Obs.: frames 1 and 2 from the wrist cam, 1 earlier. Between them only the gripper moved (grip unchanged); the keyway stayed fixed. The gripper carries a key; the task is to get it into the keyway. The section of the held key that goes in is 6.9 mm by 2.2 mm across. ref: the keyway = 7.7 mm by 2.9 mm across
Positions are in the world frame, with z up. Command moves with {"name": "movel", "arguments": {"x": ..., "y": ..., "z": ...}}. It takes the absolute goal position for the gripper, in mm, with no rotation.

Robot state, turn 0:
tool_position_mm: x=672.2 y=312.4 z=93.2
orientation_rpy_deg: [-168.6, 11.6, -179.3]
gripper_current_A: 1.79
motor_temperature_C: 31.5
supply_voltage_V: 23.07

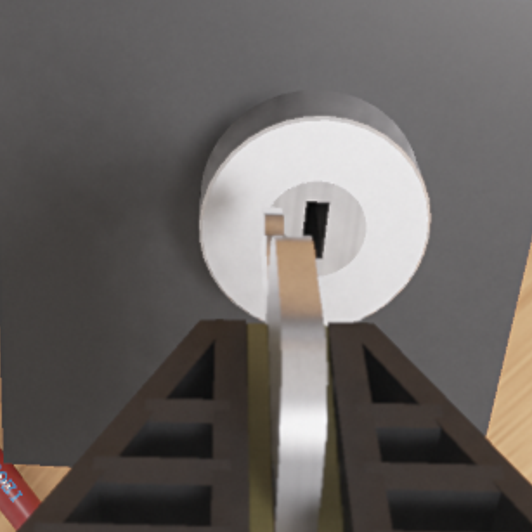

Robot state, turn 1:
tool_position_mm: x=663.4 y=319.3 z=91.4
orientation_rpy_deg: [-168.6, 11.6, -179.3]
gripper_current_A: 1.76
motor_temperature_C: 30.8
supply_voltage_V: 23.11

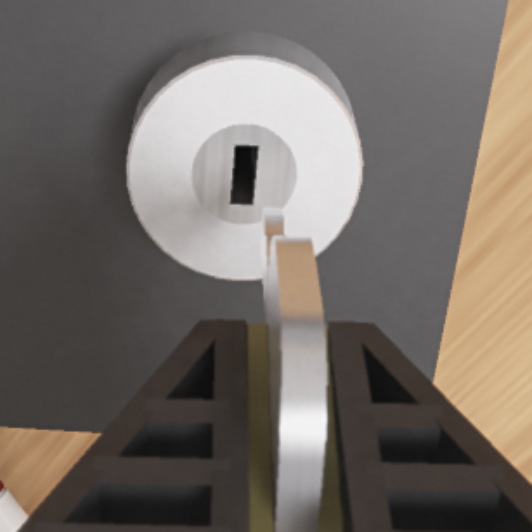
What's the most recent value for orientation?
[-168.6, 11.6, -179.3]

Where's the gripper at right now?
x=663.4 y=319.3 z=91.4
